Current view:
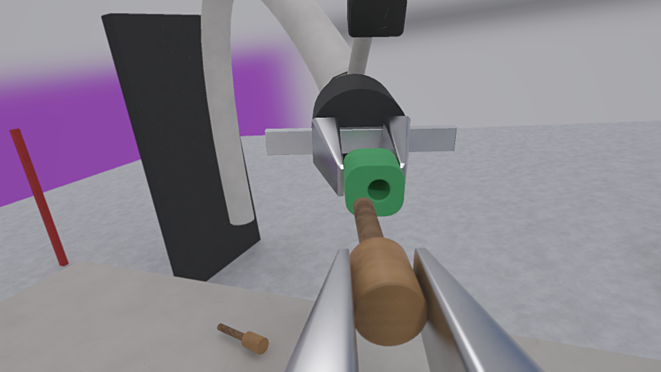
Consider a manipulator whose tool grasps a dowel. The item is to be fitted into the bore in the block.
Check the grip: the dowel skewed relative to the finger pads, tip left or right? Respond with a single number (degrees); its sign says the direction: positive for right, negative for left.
-1
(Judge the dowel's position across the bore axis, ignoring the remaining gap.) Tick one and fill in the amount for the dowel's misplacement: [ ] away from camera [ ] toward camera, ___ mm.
Toward camera, 3.7 mm
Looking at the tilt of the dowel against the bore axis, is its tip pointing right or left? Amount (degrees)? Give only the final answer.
1 degree left
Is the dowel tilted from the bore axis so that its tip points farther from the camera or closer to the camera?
Farther
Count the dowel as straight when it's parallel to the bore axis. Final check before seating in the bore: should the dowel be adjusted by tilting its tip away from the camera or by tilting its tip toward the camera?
It should be adjusted by tilting its tip 6° toward the camera.
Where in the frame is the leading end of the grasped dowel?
(363, 207)
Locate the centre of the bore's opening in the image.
(379, 190)
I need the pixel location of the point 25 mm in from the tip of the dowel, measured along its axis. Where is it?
(369, 232)
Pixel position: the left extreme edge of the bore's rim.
(368, 193)
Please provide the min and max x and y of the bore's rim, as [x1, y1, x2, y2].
[367, 180, 390, 200]
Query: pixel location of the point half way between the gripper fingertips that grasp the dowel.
(380, 271)
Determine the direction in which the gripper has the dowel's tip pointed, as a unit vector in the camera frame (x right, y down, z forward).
[-0.01, -0.30, 0.95]
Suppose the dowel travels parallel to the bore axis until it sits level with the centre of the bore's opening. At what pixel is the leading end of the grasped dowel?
(359, 187)
